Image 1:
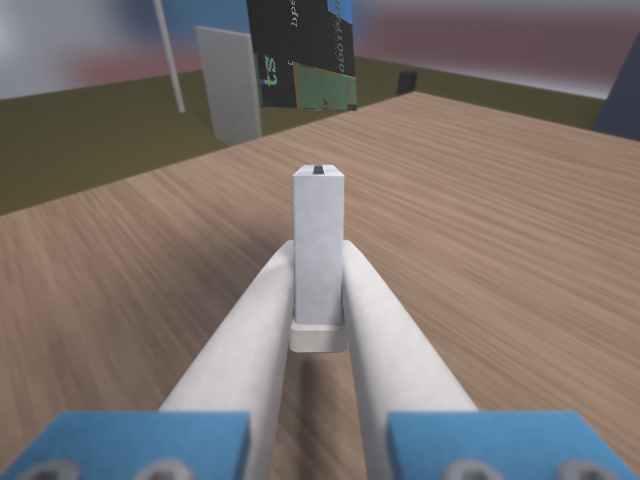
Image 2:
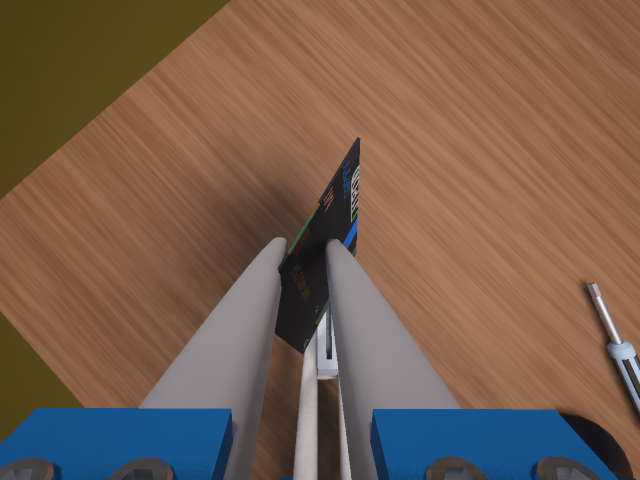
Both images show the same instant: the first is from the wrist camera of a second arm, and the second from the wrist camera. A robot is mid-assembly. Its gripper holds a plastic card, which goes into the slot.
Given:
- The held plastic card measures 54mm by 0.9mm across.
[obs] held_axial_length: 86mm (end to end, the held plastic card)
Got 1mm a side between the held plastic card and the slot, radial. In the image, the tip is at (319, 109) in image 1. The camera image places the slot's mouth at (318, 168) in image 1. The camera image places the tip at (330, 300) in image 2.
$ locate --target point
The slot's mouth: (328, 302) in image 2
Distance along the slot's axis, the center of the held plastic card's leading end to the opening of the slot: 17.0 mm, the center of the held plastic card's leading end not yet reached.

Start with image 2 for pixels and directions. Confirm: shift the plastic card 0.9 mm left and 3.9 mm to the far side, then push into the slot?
Not yet. Swing the plastic card's back end 5 deg right and 3 deg to the far side, pivoting on its tip. Twist it 29 deg counterclockwise, as seen from its back end. Then make that move, and guide it straight in.
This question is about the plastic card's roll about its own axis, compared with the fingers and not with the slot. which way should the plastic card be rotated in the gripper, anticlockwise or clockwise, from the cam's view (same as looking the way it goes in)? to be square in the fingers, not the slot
anticlockwise
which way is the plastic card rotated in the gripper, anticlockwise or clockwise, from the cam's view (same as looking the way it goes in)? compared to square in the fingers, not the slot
clockwise
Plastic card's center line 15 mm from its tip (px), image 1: (314, 51)
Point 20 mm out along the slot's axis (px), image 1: (318, 100)
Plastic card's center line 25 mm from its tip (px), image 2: (326, 286)
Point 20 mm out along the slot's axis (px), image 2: (329, 290)
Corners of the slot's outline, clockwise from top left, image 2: (324, 253), (330, 253), (332, 359), (326, 359)
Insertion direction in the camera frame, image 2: [-0.01, 0.46, 0.89]
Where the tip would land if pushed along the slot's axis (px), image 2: (329, 310)
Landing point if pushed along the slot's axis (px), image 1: (319, 169)
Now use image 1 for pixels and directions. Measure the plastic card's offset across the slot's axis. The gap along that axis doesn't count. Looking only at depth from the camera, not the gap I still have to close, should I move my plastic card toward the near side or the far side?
Toward the far side.
